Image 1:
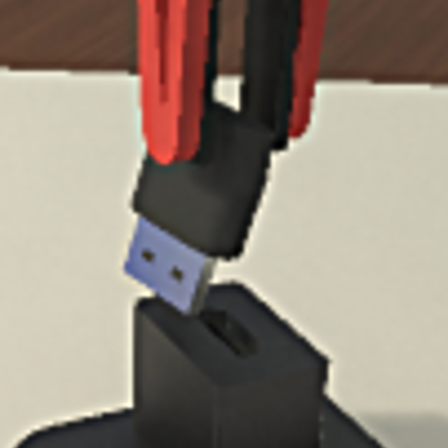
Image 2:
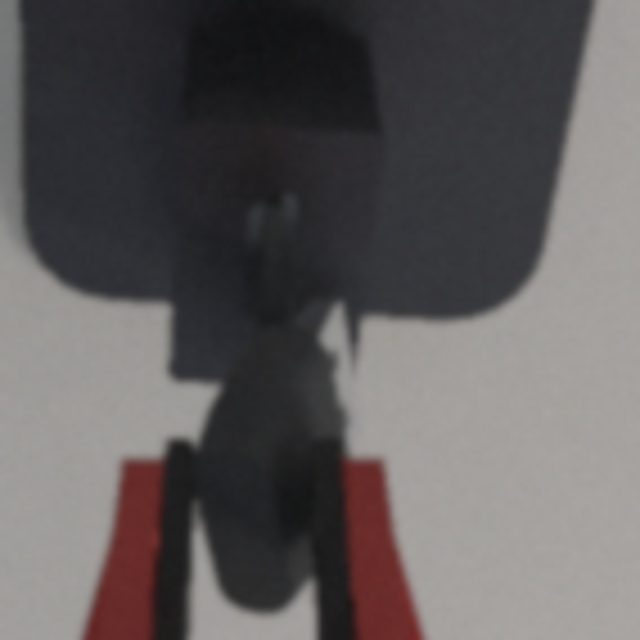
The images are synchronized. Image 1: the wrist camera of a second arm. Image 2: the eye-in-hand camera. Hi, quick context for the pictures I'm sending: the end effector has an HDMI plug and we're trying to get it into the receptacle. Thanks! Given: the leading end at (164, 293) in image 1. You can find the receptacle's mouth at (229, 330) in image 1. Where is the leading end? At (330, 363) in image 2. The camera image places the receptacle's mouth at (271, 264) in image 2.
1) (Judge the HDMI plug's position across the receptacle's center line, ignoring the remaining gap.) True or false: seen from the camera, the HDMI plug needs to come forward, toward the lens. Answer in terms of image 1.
True

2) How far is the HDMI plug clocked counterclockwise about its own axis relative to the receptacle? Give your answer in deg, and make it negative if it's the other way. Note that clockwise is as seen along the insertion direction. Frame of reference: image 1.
15.7

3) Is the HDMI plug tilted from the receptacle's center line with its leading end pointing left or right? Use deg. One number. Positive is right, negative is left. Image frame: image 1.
-15.3

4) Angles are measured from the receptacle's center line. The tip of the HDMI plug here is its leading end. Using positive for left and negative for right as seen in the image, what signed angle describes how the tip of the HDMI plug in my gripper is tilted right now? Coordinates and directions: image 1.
15.3°

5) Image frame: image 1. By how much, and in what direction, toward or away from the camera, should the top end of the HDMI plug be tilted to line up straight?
9.3° toward the camera

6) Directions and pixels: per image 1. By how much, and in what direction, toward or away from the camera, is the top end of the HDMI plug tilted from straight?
9.3° away from the camera
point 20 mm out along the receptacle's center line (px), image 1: (238, 194)
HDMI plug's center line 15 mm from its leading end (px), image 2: (283, 455)
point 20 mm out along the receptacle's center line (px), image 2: (273, 390)
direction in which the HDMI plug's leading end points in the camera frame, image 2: [0.31, -0.56, 0.77]
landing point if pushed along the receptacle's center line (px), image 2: (328, 346)
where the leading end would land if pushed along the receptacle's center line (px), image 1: (164, 312)
